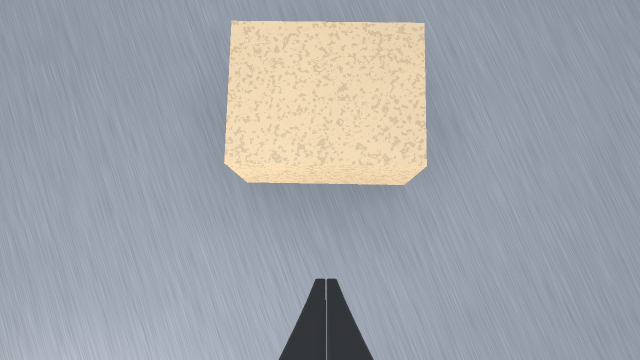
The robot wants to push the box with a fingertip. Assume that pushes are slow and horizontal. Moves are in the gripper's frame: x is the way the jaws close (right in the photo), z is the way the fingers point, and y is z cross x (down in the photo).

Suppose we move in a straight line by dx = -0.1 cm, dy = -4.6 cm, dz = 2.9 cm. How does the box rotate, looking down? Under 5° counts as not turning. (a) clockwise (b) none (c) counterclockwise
b

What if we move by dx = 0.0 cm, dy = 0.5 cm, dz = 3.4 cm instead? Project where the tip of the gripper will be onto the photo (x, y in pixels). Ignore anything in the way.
(325, 248)

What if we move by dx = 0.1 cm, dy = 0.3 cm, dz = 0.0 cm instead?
(329, 298)

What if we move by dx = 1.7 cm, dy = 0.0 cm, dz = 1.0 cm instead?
(374, 272)

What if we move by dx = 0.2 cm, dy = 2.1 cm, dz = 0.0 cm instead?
(330, 338)

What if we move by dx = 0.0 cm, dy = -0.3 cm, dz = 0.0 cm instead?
(326, 283)

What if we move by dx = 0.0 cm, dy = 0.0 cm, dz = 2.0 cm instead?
(325, 257)
